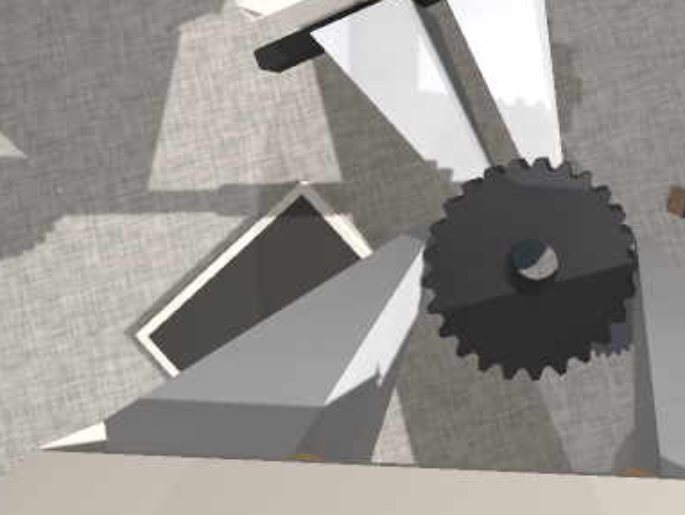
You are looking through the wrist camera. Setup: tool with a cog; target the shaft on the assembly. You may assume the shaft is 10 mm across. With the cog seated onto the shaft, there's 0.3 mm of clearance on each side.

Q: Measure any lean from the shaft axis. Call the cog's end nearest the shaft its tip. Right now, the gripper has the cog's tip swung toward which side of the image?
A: Left
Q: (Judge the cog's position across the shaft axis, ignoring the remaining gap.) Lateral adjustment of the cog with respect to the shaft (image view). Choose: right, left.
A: Left
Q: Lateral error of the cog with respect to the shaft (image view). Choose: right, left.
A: Right
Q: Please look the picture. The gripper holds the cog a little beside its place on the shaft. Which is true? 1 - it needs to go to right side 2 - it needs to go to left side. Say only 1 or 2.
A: 2
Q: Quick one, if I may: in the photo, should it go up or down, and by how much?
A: Up, 1 mm
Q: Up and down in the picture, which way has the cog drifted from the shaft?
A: Down
